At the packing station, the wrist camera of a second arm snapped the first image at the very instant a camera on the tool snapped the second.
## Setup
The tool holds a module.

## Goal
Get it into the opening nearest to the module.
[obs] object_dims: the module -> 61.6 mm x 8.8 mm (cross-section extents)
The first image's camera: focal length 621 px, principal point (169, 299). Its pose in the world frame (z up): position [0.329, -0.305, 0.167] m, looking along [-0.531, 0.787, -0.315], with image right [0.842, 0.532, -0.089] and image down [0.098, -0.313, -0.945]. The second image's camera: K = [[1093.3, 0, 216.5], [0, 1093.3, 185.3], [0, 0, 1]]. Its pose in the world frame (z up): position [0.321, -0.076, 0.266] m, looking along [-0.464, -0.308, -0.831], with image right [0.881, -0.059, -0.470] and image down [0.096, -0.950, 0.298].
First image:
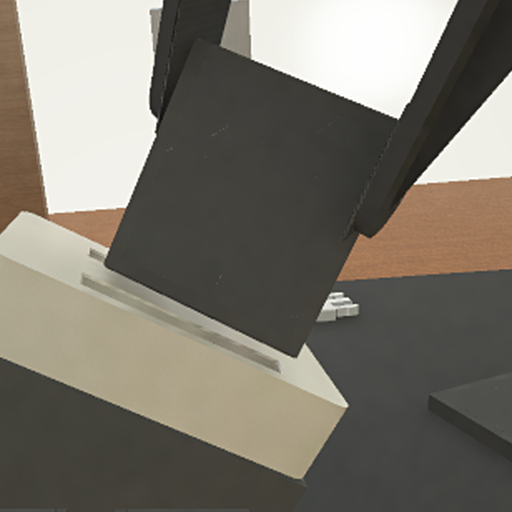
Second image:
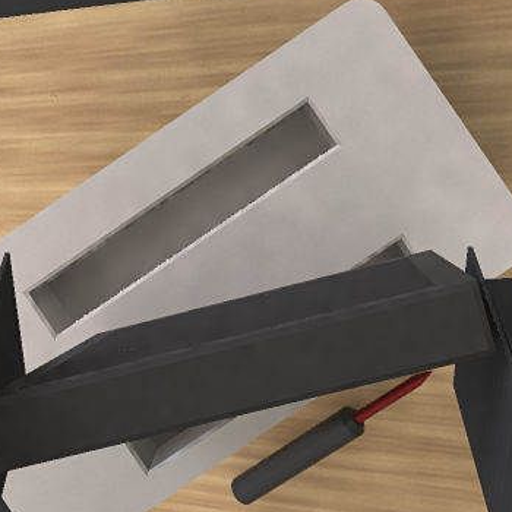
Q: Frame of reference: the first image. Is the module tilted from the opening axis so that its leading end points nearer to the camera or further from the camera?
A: nearer
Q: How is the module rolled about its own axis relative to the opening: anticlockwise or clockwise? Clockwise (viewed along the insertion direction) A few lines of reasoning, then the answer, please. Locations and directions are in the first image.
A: Across its leading end, its midline runs from (109, 266) to (293, 355)
Matched to the opening, that would run from (103, 272) to (289, 345)
So it's rolled about 20° clockwise
Answer: clockwise
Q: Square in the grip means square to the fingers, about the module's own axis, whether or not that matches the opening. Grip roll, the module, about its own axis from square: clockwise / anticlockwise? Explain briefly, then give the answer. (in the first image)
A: Across its leading end, its midline runs from (109, 266) to (293, 355)
Square in the fingers, that would run from (119, 265) to (290, 359)
So it's rolled about 14° anticlockwise
Answer: anticlockwise
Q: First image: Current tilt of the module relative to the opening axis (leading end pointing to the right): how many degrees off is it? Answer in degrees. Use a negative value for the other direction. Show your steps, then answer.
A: Leading end at (199, 309)
50 mm back along its center line: (273, 147)
If it were straight, that would be at (283, 152)
The difference has a component of 11.5 px to the left
At about 3.67 px/mm, that's 11.5 / 3.67 = 3.1 mm
Its rear end leans asin(3.1 / 50) = 4° that way, so its leading end points to the right
Answer: 4
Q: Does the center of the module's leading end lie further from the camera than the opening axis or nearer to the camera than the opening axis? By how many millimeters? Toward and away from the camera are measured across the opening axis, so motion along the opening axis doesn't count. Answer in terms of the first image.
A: further, 7.7 mm
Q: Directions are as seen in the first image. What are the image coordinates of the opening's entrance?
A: (185, 324)
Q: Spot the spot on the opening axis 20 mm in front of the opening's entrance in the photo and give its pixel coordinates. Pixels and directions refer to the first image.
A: (218, 262)
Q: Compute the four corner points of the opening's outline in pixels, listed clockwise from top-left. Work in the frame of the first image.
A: (84, 274), (277, 360), (284, 374), (82, 283)
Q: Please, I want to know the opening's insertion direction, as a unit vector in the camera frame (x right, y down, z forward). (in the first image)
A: [-0.45, 0.86, 0.25]
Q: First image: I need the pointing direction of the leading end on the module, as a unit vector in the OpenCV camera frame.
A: [-0.39, 0.89, 0.22]
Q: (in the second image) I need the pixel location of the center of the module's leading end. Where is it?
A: (267, 315)
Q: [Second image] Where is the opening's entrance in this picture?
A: (274, 355)
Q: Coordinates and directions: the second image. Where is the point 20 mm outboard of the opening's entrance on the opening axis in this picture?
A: (275, 375)
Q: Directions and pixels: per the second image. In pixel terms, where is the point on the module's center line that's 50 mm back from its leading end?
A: (241, 357)
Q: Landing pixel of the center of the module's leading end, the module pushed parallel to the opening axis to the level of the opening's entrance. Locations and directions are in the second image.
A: (267, 313)
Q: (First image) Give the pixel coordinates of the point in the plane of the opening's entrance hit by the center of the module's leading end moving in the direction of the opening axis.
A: (193, 320)
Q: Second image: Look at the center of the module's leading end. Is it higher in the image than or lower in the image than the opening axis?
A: higher
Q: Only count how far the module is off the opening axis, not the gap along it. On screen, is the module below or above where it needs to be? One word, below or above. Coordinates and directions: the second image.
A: above
